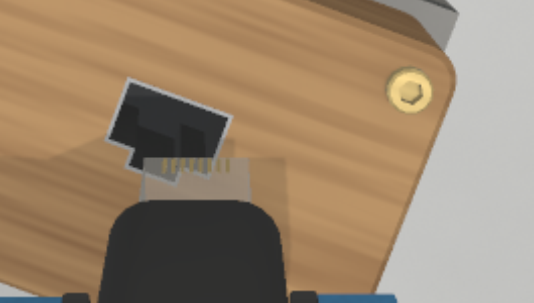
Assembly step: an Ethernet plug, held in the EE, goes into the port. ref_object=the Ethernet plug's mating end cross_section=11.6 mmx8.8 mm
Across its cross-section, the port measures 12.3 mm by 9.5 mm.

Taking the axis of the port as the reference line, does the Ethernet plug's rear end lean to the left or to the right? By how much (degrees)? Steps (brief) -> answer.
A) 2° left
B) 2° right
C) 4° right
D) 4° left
Tip at (196, 184)
20 mm back along its center line: (194, 276)
If it were straight, that would be at (200, 264)
The difference has a component of 6.1 px to the left
At about 10.43 px/mm, that's 6.1 / 10.43 = 0.6 mm
Its rear end leans asin(0.6 / 20) = 2° that way, so its tip points to the right
Answer: A
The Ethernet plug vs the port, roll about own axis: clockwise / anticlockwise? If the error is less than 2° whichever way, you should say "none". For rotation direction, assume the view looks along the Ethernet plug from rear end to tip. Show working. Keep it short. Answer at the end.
Across its tip, its midline runs from (145, 184) to (248, 184)
Matched to the port, that would run from (148, 167) to (245, 202)
So it's rolled about 21° anticlockwise
Answer: Anticlockwise
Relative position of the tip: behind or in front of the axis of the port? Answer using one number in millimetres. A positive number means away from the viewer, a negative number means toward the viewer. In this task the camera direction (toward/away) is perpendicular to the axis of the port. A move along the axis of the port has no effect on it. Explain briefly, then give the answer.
Tip at (196, 184), port at (168, 128)
Gap along the axis ≈ 6.4 mm
Pushed straight in, it lands at (196, 164)
Its miss has a component of 35.8 px away from the viewer
Scale that way ≈ 8.31 px/mm
Offset = 35.8 / 8.31 = 4.3 mm
Answer: 4.3
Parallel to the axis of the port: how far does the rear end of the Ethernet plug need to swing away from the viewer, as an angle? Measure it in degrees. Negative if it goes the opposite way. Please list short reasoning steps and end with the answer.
If it were straight, the Ethernet plug would be seen about 21° from end-on
It's seen about 25° from end-on
Its rear end leans 25 - 21 = 4° away from the viewer, so its tip points toward the viewer
Answer: -4
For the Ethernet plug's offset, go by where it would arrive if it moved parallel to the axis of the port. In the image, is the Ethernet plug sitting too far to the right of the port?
Yes
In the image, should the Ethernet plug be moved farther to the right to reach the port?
No
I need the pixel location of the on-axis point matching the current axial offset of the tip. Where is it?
(168, 147)
